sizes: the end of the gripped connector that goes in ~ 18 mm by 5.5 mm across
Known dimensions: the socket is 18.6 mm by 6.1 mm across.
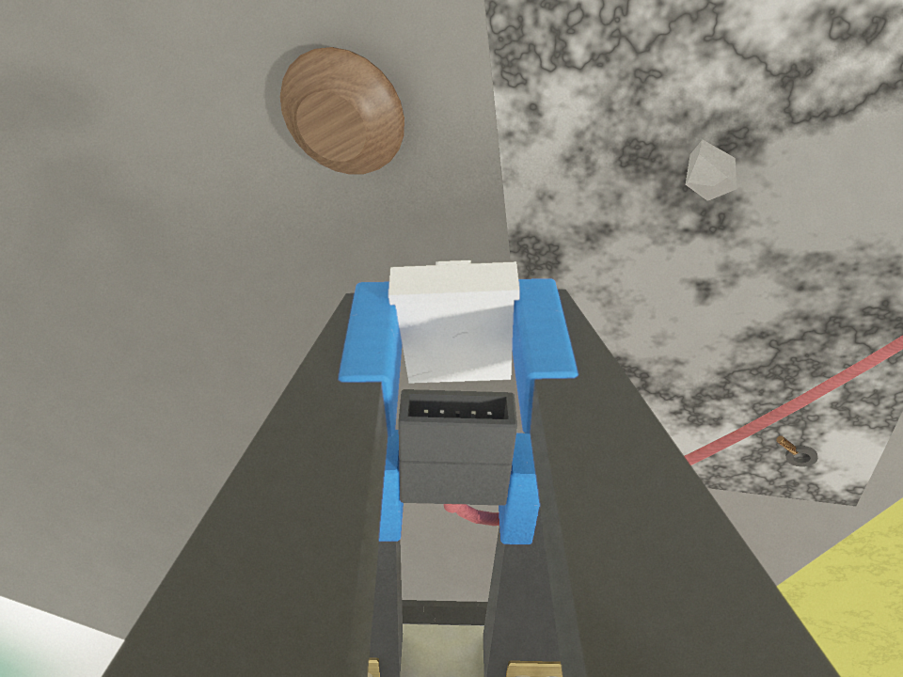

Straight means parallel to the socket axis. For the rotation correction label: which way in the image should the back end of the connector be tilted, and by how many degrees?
Right, 4°
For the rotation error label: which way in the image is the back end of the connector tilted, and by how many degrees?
Left, 4°
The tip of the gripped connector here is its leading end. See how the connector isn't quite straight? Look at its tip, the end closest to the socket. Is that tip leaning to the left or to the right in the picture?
Right
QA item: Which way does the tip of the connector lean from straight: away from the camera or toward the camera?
The tip leans 12° away from the camera.
